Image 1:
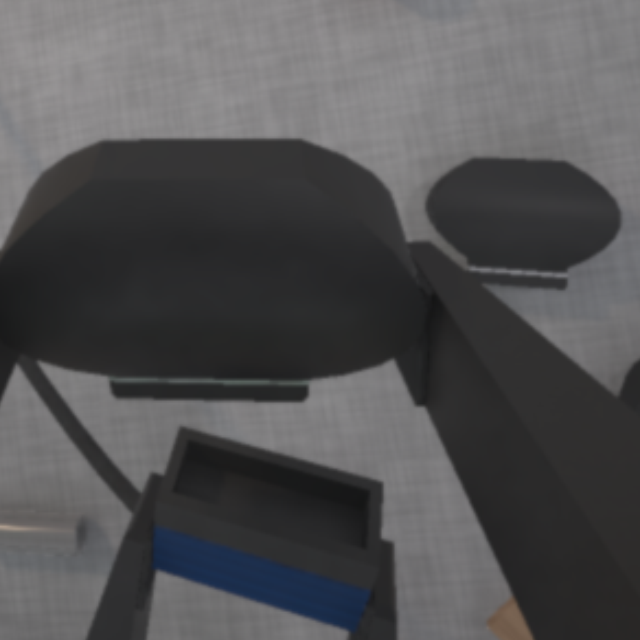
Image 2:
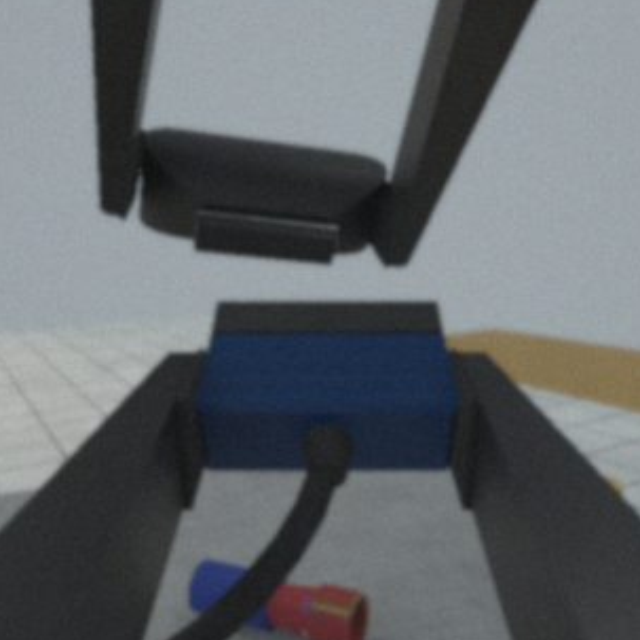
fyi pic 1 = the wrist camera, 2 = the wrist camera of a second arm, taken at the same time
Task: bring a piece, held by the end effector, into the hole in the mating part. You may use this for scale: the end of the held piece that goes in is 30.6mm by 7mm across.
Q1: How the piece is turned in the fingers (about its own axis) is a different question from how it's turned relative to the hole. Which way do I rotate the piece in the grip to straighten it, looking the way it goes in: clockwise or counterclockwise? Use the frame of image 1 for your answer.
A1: counterclockwise
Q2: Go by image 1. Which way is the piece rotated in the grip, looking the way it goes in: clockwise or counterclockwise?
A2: clockwise
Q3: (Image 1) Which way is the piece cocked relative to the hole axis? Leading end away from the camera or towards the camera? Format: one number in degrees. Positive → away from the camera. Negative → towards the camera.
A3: -2
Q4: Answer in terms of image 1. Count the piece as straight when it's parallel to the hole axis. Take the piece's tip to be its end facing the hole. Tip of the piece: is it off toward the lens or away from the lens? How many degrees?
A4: Toward the lens, 2°
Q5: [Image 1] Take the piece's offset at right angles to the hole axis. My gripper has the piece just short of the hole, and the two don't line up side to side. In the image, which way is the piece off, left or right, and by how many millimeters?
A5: Left, 12.9 mm
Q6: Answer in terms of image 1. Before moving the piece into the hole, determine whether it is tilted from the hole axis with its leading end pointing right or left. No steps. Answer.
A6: right
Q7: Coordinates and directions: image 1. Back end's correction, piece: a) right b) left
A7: a
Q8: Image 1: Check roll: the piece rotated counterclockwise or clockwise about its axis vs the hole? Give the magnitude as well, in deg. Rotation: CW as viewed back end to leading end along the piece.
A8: 11° counterclockwise
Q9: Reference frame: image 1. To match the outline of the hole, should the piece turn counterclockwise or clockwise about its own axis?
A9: clockwise
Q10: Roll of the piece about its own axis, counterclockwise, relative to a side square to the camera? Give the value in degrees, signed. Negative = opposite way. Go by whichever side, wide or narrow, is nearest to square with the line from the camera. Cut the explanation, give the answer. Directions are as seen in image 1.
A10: -5
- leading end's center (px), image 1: [210, 383]
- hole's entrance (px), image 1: [272, 491]
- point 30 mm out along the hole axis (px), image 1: [293, 383]
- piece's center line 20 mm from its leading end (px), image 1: [205, 289]
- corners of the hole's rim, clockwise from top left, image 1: [188, 439], [370, 490], [366, 549], [171, 492]
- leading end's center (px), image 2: [266, 245]
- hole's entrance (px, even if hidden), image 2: [327, 333]
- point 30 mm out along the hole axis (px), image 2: [327, 239]
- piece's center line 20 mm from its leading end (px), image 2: [263, 199]
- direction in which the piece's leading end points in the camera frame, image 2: [0.11, 0.53, -0.84]
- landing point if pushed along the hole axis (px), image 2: [256, 328]
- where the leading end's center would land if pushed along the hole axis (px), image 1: [200, 476]
